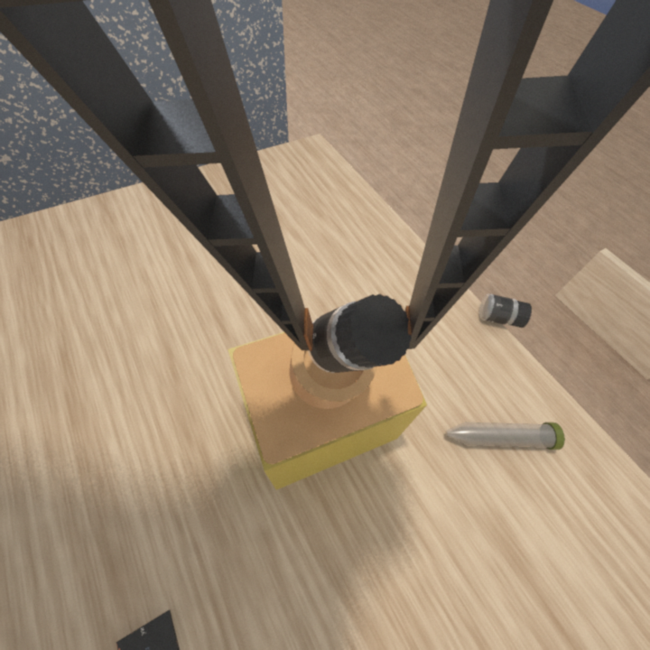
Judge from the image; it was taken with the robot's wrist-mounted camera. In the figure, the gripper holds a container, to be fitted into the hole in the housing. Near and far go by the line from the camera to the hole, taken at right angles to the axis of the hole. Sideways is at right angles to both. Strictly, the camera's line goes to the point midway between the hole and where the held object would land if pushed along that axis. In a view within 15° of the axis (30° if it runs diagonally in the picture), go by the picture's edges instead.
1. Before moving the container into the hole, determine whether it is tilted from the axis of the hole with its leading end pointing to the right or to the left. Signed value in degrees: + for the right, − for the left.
-19
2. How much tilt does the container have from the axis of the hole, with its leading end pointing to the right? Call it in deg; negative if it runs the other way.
-19
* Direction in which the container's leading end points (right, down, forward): [-0.44, 0.17, 0.88]
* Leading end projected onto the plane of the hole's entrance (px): (326,354)
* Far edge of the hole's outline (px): (349,332)
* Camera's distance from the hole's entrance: 18.1 cm
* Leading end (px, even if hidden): (332,343)
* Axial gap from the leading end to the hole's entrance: 20.8 mm
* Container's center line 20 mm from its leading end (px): (353,337)
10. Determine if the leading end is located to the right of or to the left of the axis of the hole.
Left
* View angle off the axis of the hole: 16 degrees
